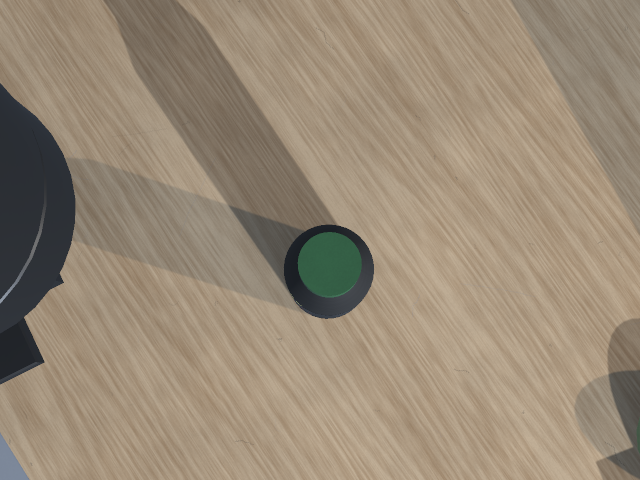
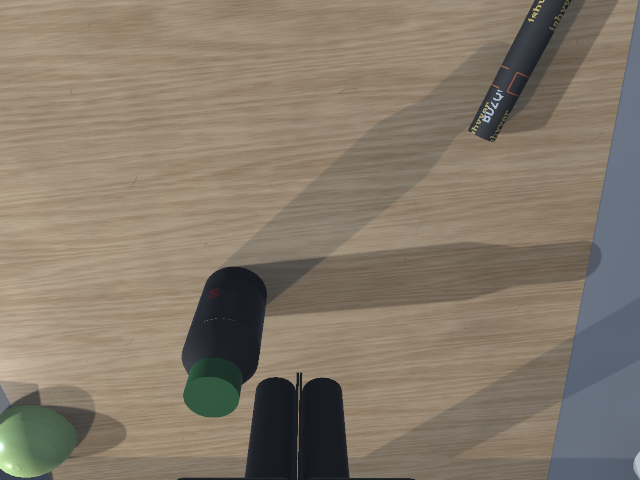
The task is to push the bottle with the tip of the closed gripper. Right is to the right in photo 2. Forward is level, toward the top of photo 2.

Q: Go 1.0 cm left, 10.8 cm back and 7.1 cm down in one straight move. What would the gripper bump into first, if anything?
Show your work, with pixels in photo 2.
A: Path of the gripper's tip: (299, 388) to (284, 446)
Height above the table: 18.0 cm to 10.9 cm
Nothing is in the way.
Answer: Nothing
